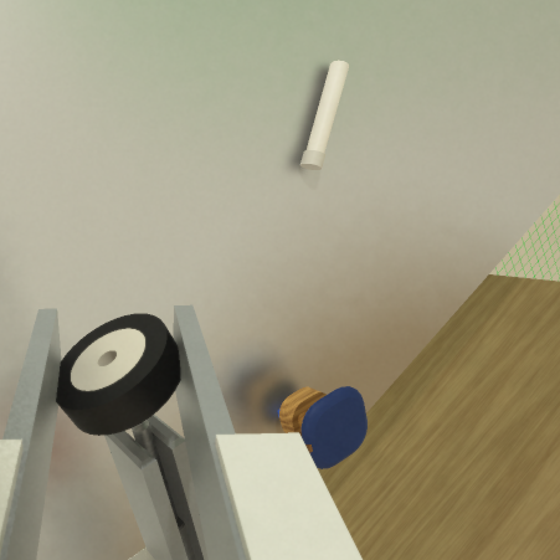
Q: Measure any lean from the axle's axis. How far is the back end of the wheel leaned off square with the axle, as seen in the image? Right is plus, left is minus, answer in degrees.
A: -14°
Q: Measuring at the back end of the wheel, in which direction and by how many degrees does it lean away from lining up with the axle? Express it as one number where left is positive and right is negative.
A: +14°
